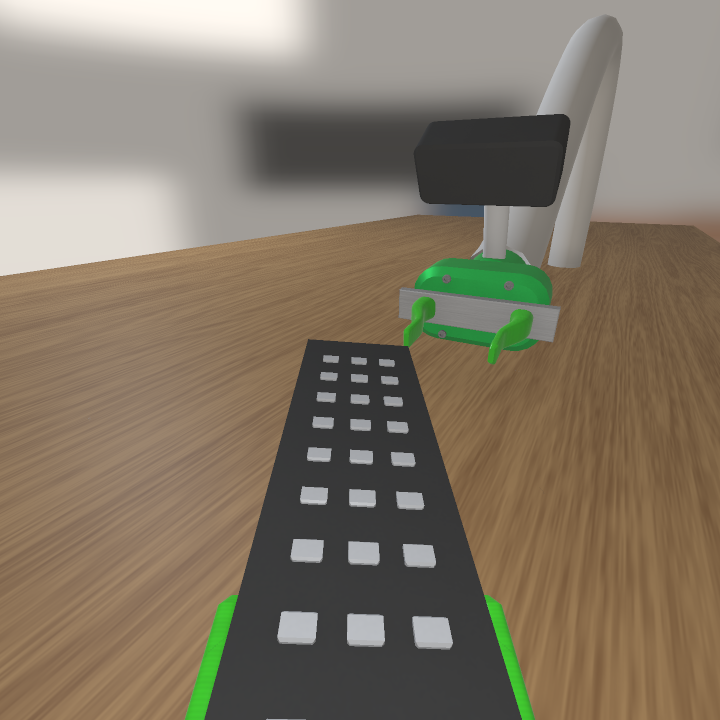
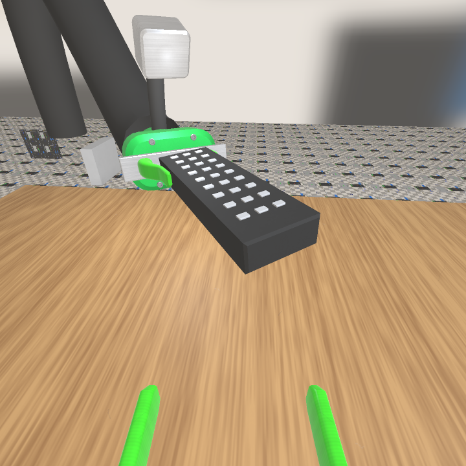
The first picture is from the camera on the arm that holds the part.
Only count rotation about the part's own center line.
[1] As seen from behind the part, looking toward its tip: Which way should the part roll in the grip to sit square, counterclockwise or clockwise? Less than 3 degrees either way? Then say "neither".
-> Counterclockwise
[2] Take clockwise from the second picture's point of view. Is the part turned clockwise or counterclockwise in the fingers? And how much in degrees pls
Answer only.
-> Counterclockwise, 5 degrees
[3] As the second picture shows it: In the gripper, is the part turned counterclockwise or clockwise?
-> Counterclockwise
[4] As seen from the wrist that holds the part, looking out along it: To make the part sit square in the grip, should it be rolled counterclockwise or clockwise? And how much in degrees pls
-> Counterclockwise, 5 degrees
